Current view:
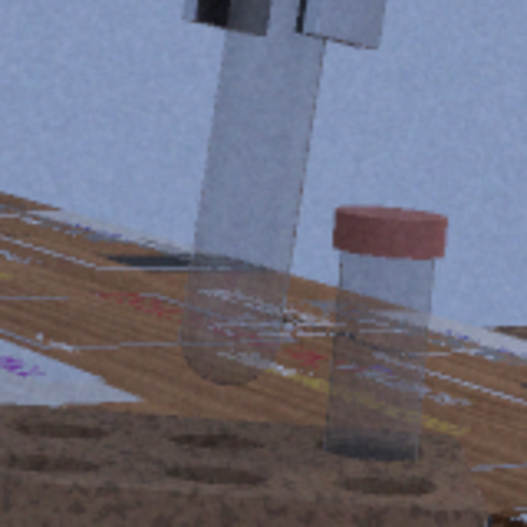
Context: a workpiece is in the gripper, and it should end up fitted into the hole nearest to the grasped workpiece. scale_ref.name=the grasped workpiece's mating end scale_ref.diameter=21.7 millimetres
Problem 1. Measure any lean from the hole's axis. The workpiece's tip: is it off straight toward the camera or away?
Toward, by 5.4°.
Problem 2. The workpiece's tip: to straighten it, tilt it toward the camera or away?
Away, by 5.4°.
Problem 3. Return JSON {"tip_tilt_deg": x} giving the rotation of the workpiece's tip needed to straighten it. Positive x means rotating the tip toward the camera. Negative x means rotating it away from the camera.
{"tip_tilt_deg": -5.4}
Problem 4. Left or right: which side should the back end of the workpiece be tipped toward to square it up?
Left
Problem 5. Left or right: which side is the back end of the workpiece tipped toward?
Right
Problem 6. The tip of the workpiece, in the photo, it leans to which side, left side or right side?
left
